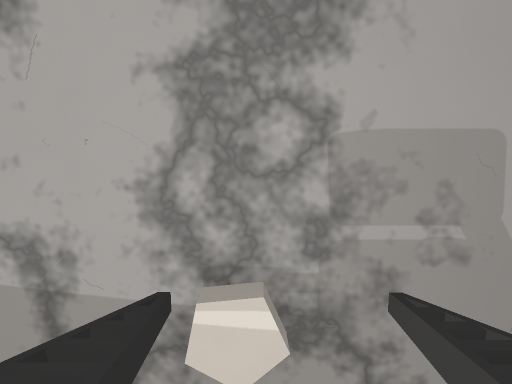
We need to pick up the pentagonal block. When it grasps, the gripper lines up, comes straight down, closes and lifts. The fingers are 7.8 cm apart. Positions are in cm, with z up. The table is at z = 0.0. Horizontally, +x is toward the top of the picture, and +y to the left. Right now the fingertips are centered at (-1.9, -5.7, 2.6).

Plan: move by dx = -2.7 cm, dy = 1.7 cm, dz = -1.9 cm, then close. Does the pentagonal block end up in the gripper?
Yes
